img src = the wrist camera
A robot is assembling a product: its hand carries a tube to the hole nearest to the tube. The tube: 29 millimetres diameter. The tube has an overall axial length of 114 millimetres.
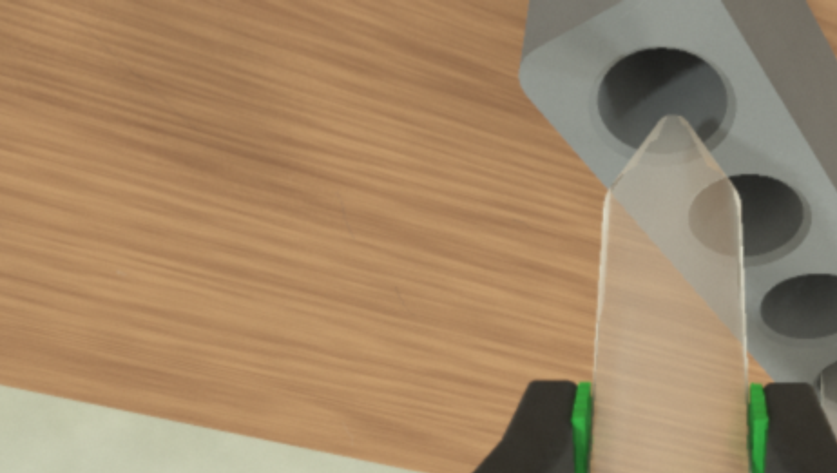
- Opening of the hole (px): (662, 109)
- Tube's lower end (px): (673, 127)
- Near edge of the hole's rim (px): (662, 53)
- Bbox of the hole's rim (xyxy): [596, 53, 727, 159]
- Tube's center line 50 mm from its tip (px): (671, 299)
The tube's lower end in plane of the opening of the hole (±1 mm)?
No
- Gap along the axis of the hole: 9 mm
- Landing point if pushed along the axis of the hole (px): (673, 100)
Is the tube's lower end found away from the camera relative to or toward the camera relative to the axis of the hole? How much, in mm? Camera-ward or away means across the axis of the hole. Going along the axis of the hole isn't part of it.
Toward, 3 mm
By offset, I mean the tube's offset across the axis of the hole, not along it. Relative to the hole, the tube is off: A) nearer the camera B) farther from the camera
A
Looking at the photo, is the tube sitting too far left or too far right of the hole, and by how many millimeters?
Too far right, 3 mm
